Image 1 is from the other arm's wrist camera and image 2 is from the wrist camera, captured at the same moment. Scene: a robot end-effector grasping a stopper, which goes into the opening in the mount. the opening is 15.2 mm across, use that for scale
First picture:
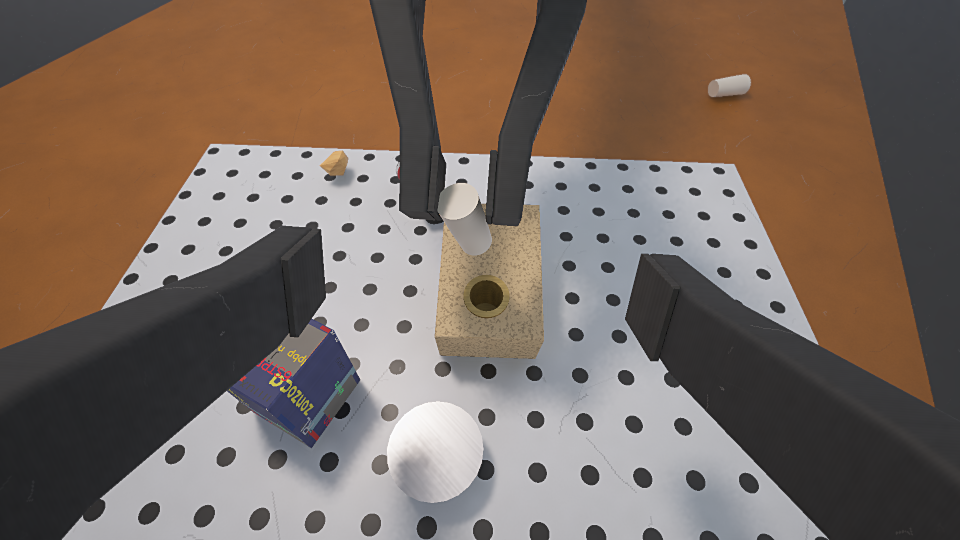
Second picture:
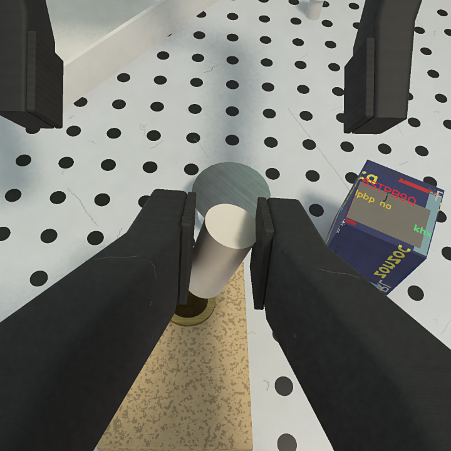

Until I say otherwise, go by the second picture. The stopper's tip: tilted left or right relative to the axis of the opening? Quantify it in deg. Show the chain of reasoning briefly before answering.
Tip at (203, 280)
20 mm back along its center line: (223, 243)
If it were straight, that would be at (206, 241)
The difference has a component of 17.1 px right
At about 3.59 px/mm, that's 17.1 / 3.59 = 4.8 mm
Its tail end leans asin(4.8 / 20) = 14° that way, so its tip points left
Answer: 14 deg left
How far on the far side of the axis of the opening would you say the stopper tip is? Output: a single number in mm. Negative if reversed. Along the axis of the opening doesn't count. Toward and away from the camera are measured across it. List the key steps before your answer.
The second picture: tip at (203, 280), opening at (188, 299)
The first picture: tip at (476, 241), opening at (486, 295)
Let g be the gap along the axis, d the offset away from the second picture's camera, and s the offset to the right in the second picture
s ≈ 5.0 mm
In the second picture it looks 6.0 mm out along the axis: 0.51 g + 0.86 d - 0.02 s = 6.0
In the first picture it looks 21.2 mm out along the axis: 0.39 g - 0.92 d - 0.01 s = 21.2
Solving: g = 29.7 mm, d = -10.5 mm
Answer: -10.5
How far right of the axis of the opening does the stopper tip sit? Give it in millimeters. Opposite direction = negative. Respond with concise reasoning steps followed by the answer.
Tip at (203, 280), opening at (188, 299)
Gap along the axis ≈ 29.8 mm
Pushed straight in, it lands at (200, 325)
Its miss has a component of 13.6 px right
Scale that way ≈ 2.71 px/mm
Offset = 13.6 / 2.71 = 5.0 mm
Answer: 5.0
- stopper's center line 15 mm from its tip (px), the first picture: (466, 221)
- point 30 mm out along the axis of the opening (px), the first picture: (488, 265)
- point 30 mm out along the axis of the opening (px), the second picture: (188, 252)
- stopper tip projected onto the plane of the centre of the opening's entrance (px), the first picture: (476, 273)
